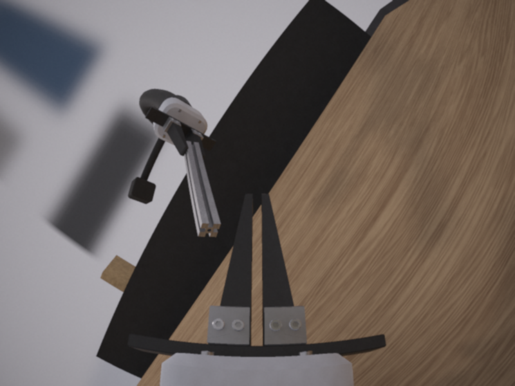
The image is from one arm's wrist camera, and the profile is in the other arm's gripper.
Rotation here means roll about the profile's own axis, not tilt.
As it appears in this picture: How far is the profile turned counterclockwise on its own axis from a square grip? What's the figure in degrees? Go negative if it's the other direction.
21
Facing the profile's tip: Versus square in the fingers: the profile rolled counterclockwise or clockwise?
Counterclockwise
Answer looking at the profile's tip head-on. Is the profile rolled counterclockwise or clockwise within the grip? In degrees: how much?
21° counterclockwise
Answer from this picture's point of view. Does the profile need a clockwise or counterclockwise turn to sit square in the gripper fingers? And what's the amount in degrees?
21° clockwise
